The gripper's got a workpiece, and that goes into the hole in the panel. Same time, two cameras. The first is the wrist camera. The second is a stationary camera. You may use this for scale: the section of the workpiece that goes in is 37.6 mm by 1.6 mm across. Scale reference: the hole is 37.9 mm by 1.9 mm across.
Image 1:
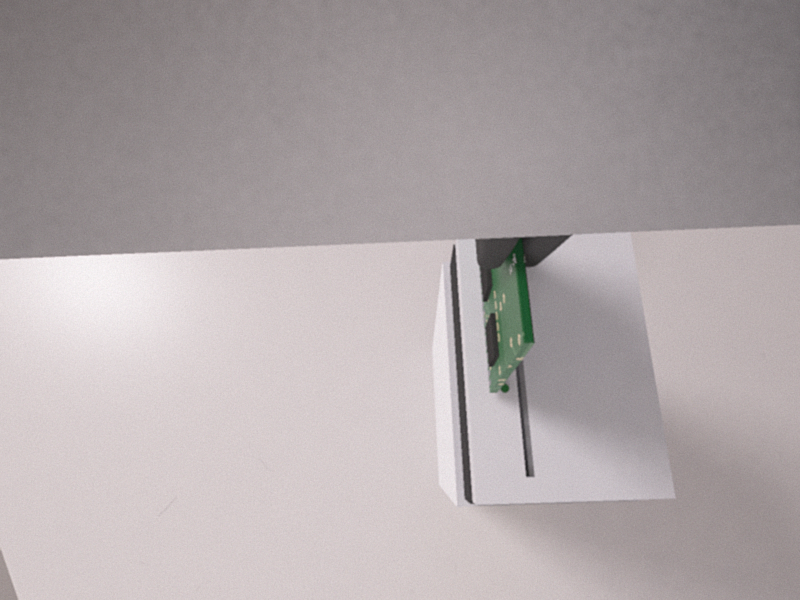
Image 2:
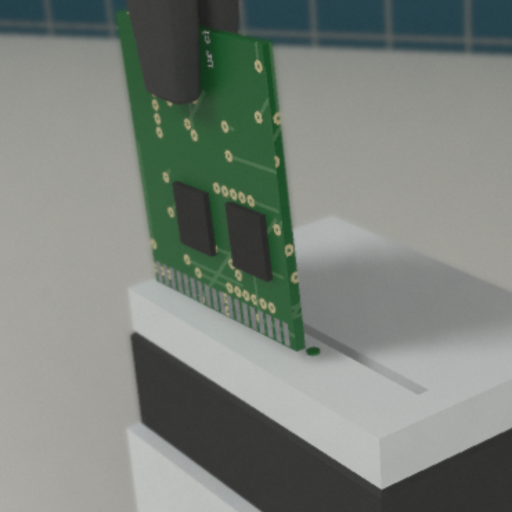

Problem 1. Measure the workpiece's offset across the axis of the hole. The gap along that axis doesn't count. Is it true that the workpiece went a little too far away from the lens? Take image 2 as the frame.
Yes
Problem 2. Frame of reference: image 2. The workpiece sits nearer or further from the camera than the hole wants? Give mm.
Further, 10.8 mm.
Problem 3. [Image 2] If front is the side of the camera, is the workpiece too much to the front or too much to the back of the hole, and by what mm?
Too much to the back, 10.8 mm.
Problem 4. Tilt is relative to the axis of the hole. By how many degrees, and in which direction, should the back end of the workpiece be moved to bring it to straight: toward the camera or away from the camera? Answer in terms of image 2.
2°, toward the camera
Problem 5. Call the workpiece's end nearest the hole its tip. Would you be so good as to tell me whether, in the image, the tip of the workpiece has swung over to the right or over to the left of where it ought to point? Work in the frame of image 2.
It has swung 2° over to the right.
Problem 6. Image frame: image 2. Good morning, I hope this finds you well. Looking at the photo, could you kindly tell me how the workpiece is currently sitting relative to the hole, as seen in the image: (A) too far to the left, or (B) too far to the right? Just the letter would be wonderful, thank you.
A
